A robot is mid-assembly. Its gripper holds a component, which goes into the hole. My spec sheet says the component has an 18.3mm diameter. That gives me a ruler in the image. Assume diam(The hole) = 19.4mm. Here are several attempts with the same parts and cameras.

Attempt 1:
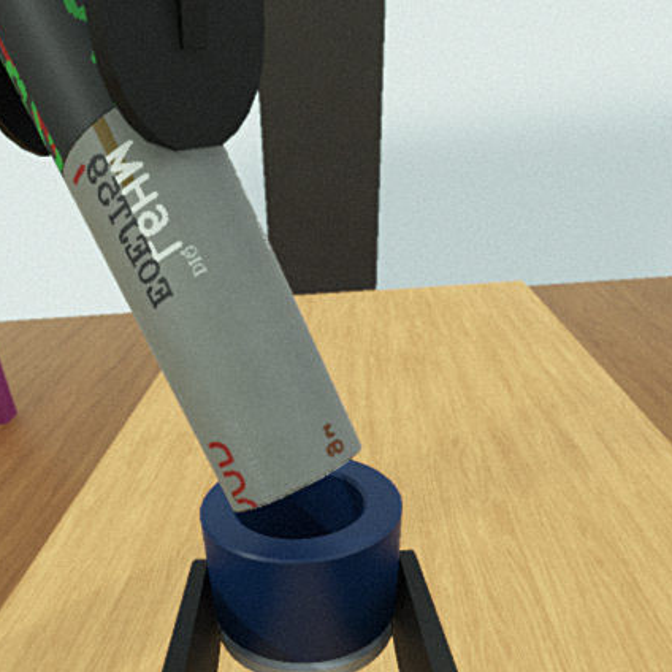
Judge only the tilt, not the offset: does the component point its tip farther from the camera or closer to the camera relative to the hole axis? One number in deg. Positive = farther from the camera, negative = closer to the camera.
-22

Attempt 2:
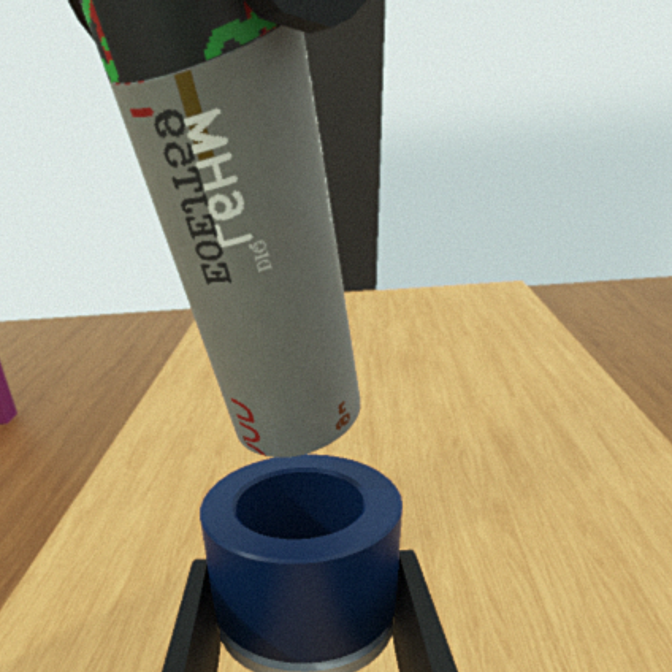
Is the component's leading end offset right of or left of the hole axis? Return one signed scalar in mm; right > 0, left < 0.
0.3
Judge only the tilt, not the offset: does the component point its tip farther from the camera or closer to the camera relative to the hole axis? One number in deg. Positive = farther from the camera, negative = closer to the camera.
13

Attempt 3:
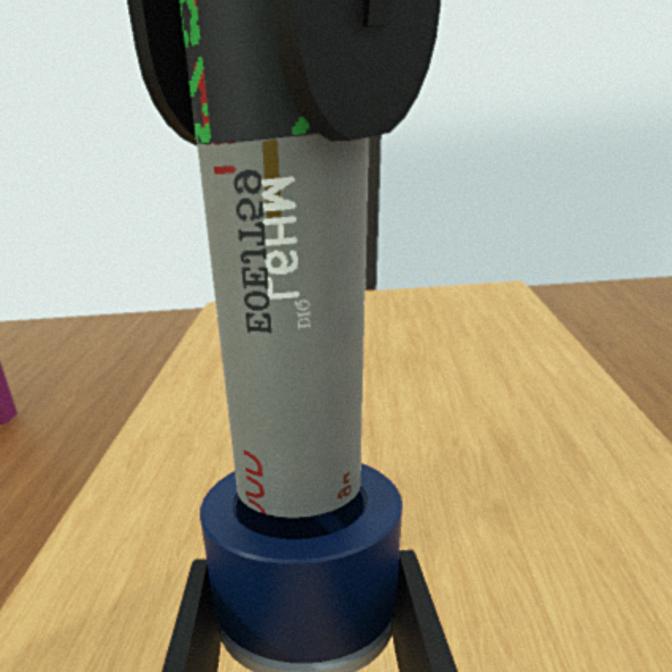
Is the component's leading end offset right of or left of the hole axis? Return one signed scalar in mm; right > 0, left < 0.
0.0
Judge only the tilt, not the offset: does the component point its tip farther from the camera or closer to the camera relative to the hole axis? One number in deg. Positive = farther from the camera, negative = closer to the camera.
0

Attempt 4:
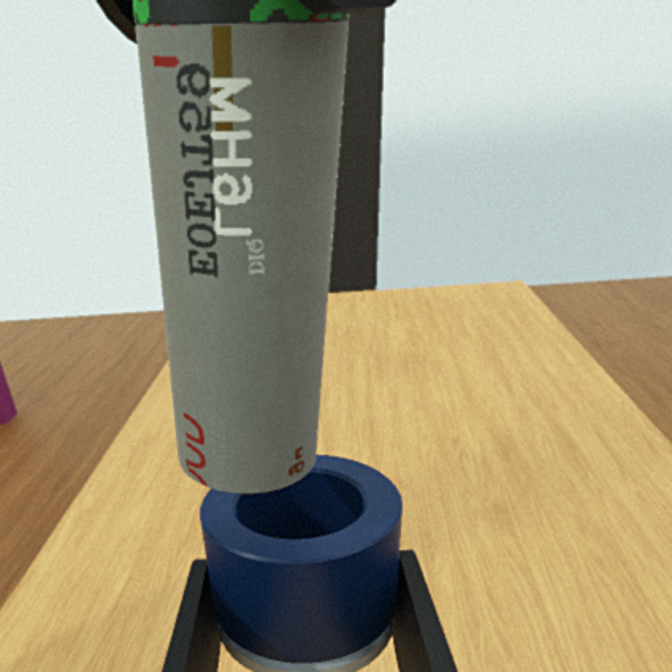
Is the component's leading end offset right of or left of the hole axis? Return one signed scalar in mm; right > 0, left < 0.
-6.9
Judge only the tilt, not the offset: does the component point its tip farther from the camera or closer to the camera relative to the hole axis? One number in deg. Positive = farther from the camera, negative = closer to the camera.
5

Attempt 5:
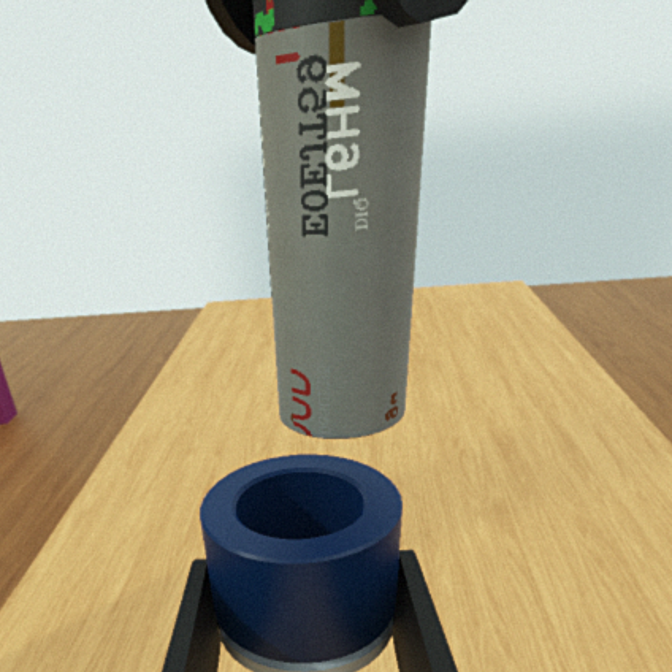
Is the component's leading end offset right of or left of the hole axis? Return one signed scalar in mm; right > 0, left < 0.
6.6
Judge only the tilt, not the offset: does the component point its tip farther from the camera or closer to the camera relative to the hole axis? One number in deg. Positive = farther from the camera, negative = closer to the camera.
0
